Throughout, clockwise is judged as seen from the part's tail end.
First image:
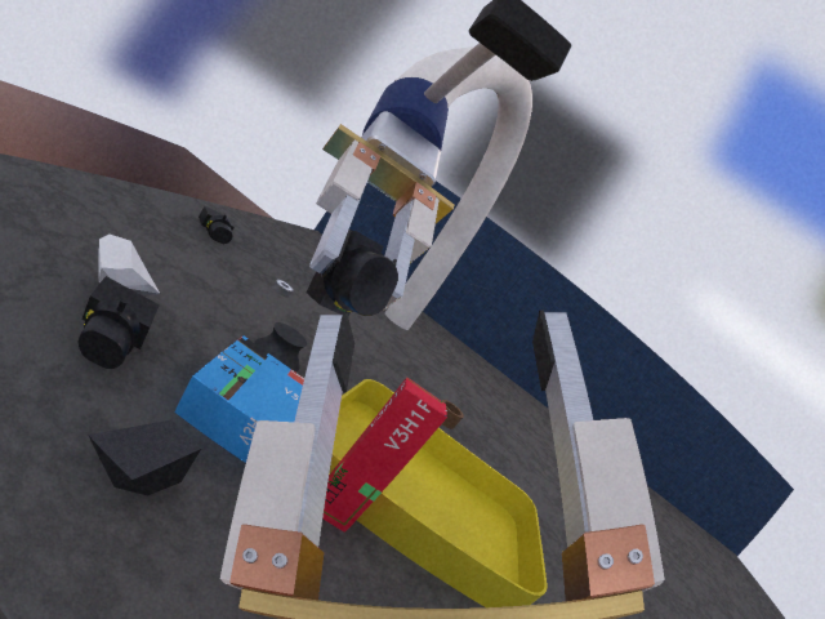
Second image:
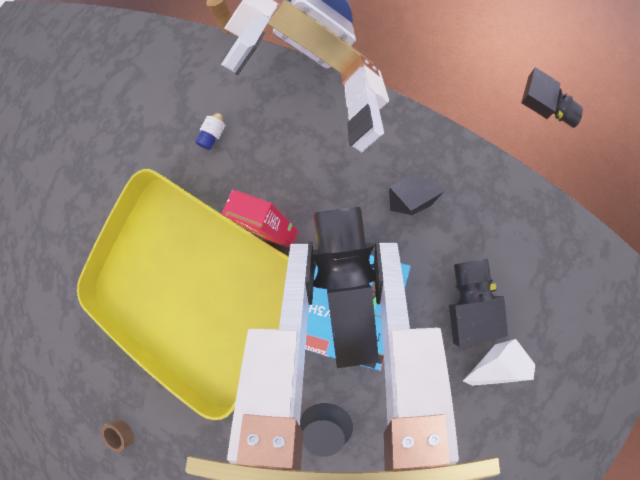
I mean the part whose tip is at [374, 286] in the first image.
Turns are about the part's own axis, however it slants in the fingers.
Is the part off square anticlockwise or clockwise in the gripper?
clockwise
